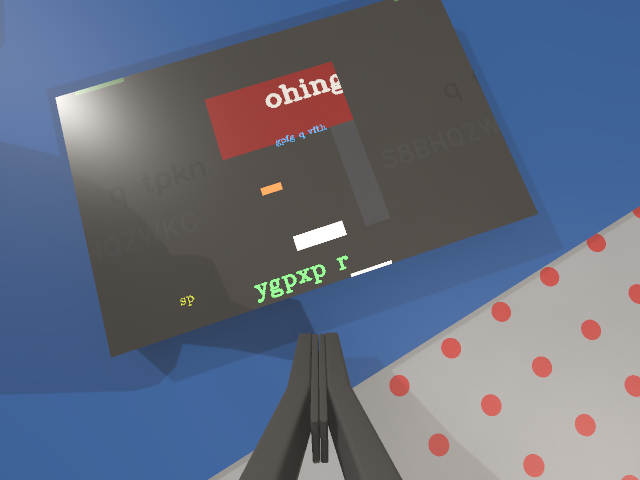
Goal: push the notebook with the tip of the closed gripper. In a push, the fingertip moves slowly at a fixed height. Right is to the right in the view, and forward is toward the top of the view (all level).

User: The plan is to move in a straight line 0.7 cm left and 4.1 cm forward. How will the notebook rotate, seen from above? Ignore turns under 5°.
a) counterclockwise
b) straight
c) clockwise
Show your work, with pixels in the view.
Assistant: The push goes from (319, 352) to (298, 230).
In the view, it goes mostly up.
The center of mass is at (290, 161).
The push's line passes through the center of mass.
Pushing up, through the center of mass, slides it with almost no turn.
Answer: b

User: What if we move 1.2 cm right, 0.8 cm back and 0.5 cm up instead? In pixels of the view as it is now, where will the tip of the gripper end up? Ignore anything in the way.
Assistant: (358, 382)
